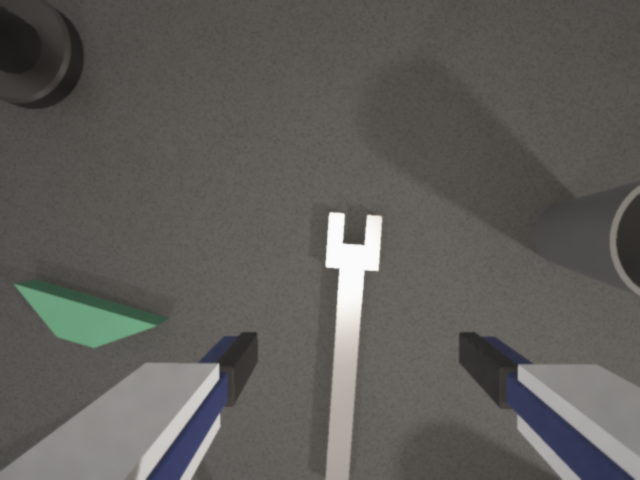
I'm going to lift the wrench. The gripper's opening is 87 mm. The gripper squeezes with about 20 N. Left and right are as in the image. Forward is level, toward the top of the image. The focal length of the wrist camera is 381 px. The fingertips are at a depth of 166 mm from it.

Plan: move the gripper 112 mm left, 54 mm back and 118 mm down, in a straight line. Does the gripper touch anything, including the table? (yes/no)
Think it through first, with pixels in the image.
Path of the gripper's tip: (357, 347) to (199, 364)
Height above the table: 165 mm to 46 mm
Nothing is in the way.
Answer: no
